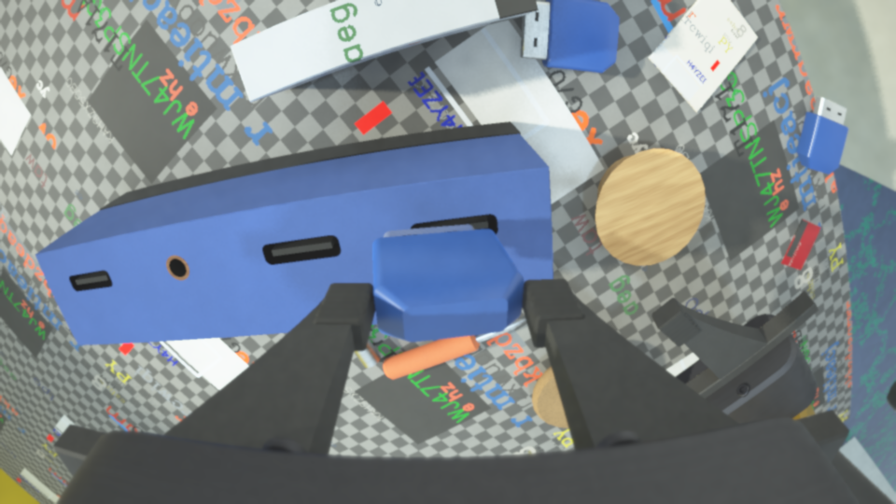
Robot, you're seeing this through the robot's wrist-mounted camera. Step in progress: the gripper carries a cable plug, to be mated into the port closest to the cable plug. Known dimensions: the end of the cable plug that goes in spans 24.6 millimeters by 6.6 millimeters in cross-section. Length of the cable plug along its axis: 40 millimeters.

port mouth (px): [454, 230]
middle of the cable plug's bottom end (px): [429, 238]
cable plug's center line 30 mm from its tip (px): [447, 294]
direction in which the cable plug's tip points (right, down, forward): [-0.16, -0.42, 0.89]
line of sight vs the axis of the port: 23 deg
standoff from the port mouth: 8.1 mm
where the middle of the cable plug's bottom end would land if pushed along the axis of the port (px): [429, 226]
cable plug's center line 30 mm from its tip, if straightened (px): [427, 297]
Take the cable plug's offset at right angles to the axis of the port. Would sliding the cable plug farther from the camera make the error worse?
No
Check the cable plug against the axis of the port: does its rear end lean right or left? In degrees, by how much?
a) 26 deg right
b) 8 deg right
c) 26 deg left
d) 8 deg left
b
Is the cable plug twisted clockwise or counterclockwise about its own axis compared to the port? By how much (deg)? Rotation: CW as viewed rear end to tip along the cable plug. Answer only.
clockwise, 6 deg
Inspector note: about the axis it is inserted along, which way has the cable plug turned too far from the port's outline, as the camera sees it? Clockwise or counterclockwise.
clockwise
